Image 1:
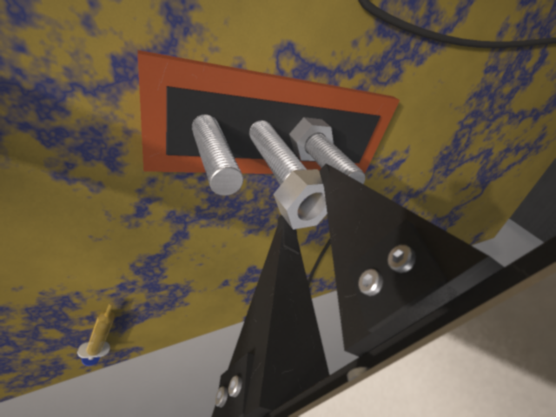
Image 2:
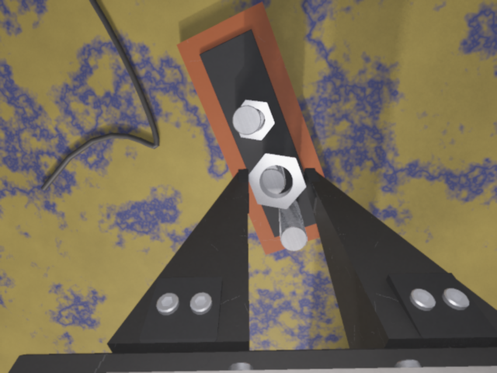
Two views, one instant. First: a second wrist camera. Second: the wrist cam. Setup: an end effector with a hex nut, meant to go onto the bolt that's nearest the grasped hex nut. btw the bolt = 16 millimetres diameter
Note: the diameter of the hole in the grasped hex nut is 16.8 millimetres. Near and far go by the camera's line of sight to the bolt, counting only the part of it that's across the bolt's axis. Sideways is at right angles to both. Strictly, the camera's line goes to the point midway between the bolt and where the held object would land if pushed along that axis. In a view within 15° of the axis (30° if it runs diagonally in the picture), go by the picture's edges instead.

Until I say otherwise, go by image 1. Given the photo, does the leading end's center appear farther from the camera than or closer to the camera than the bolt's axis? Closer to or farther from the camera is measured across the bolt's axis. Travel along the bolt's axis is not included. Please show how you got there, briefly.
Image 1: leading end at [298, 191], bolt at [297, 182]
Image 2: leading end at [277, 178], bolt at [271, 182]
Let g be the gap along the axis, d the offset away from image 1's camera, and s the offset to the right in image 1
s ≈ -2.2 mm
In image 1 it looks 4.0 mm out along the axis: 0.68 g + 0.74 d + 0.01 s = 4.0
In image 2 it looks -2.2 mm out along the axis: 0.22 g - 0.91 d - 0.36 s = -2.2
Solving: g = 1.8 mm, d = 3.7 mm
=> farther
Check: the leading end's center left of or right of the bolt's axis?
left
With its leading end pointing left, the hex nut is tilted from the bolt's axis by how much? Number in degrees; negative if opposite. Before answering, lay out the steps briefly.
Leading end at [298, 191]
10 mm back along its center line: [308, 202]
If it were straight, that would be at [306, 203]
The difference has a component of 2.2 px right
At about 2.05 px/mm, that's 2.2 / 2.05 = 1.1 mm
Its back end leans asin(1.1 / 10) = 6° that way, so its leading end points left
=> 6
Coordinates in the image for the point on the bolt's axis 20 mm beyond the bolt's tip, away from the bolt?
[314, 206]
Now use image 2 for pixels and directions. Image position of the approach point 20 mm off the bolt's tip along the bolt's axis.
[270, 191]
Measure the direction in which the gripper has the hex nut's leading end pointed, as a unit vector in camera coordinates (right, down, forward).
[0.17, -0.14, 0.98]
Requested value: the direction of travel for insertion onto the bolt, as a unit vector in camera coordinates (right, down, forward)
[0.09, -0.24, 0.97]
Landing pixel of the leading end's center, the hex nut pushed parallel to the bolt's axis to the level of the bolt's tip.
[277, 177]
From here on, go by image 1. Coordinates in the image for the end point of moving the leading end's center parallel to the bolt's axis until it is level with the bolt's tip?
[296, 189]
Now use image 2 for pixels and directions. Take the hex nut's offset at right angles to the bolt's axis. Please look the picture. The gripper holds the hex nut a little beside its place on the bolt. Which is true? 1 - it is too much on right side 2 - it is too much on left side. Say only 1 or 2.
1
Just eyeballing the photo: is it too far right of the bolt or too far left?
It's too far right.
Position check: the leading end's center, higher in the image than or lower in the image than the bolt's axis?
higher
